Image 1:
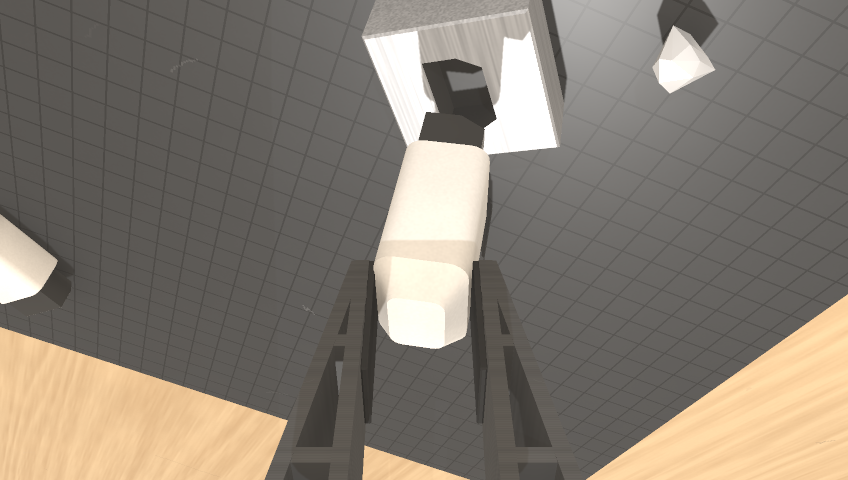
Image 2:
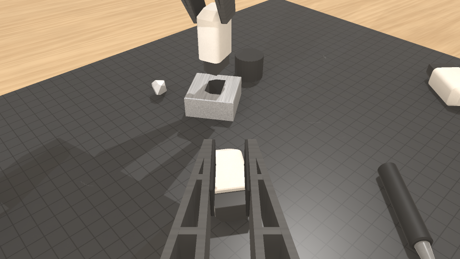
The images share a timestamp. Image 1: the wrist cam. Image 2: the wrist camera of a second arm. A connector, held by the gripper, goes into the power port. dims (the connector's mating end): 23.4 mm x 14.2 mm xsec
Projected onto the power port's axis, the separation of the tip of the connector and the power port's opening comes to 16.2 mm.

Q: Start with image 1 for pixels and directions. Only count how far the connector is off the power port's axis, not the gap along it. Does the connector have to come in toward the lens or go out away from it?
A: in
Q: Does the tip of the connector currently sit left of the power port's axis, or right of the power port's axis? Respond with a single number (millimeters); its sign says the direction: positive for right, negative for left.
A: +1.3
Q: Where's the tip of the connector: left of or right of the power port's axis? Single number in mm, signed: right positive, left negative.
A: +1.3
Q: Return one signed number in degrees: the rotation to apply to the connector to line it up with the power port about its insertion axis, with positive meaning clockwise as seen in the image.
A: -16
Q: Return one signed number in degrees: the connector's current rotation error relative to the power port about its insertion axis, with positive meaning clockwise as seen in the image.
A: 16
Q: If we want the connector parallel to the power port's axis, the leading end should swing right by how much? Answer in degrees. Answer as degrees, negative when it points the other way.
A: 0
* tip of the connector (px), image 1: (455, 150)
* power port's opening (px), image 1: (461, 97)
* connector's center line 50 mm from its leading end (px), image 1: (418, 312)
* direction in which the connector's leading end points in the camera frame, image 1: [0.18, -0.75, 0.64]
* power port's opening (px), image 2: (214, 86)
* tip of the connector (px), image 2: (215, 67)
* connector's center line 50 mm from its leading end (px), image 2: (214, 10)
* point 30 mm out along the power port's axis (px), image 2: (213, 55)
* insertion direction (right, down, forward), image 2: [0.00, 0.78, 0.62]
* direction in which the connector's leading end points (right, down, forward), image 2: [0.00, 0.78, 0.62]
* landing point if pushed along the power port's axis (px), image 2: (216, 84)
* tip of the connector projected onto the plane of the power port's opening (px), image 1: (464, 109)
